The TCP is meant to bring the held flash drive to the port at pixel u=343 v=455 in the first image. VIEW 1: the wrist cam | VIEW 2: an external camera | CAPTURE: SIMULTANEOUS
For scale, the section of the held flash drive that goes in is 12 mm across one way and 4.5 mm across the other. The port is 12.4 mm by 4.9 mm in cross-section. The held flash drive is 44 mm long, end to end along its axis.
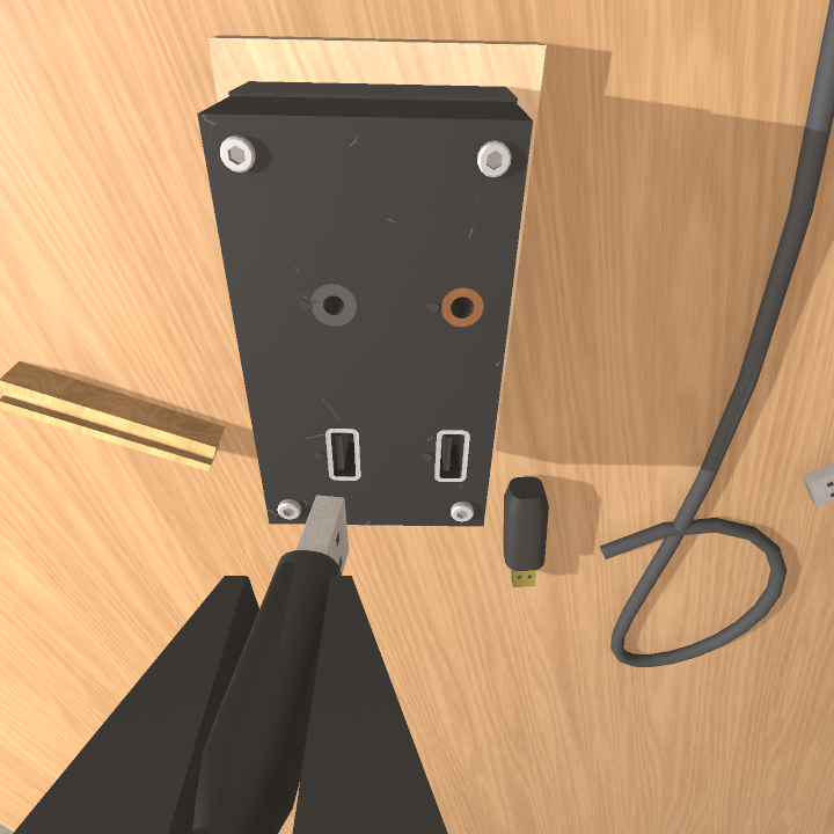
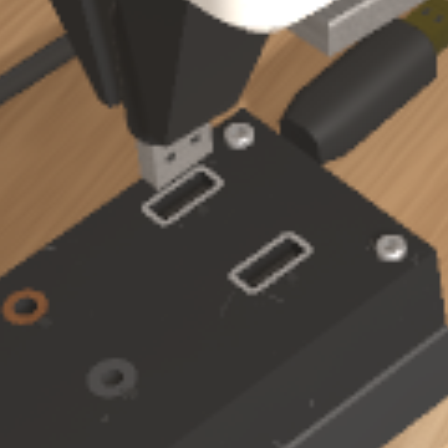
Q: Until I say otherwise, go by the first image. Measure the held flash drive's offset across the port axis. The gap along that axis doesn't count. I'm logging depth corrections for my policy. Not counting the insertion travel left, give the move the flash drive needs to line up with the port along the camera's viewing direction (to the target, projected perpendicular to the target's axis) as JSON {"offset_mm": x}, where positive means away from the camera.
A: {"offset_mm": 12.9}
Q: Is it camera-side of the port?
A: Yes.
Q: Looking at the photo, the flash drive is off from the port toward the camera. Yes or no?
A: Yes
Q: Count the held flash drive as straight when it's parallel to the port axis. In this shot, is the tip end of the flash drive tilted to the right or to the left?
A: It's tilted to the right.
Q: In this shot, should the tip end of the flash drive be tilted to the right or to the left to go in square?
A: It should be tilted to the left.
